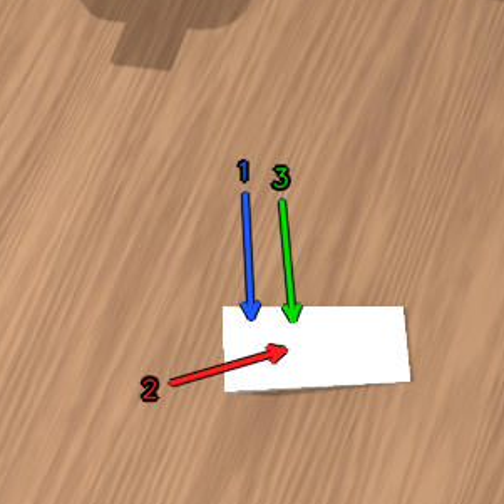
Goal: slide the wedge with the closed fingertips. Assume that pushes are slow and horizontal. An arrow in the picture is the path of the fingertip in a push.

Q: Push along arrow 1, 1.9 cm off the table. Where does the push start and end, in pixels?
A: From (245, 194) to (251, 317)

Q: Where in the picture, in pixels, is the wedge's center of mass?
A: (295, 349)

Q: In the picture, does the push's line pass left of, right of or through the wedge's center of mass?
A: Left of it

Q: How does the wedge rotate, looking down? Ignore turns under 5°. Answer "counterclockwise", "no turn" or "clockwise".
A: counterclockwise
